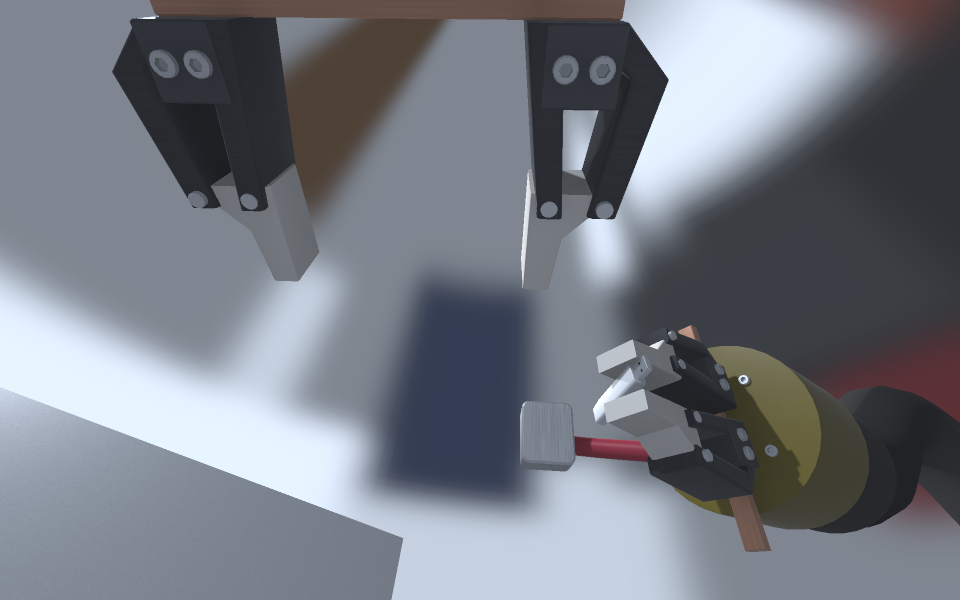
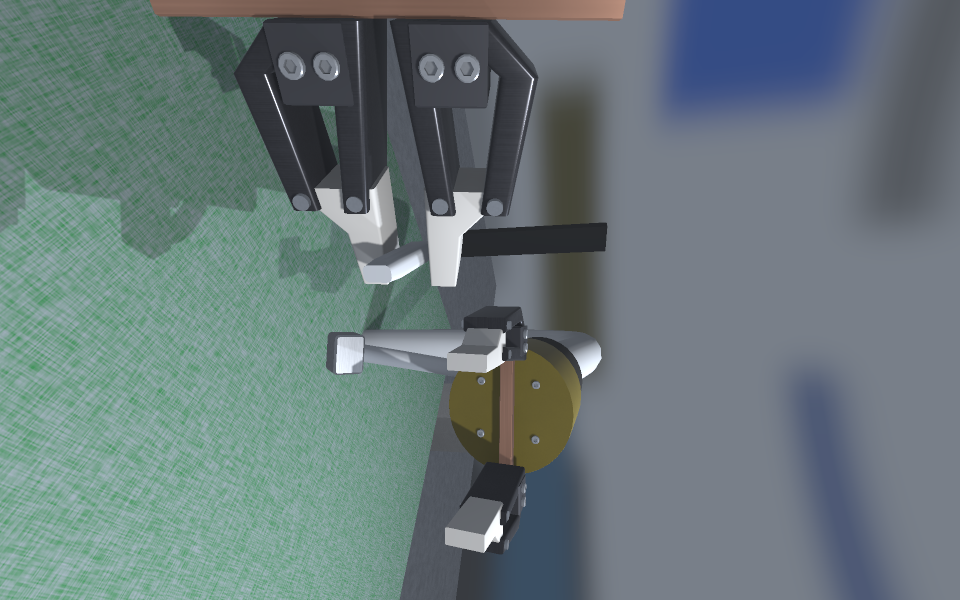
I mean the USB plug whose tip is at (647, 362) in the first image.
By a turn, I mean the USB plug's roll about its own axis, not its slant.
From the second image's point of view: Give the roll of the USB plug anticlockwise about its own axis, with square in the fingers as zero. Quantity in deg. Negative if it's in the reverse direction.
6
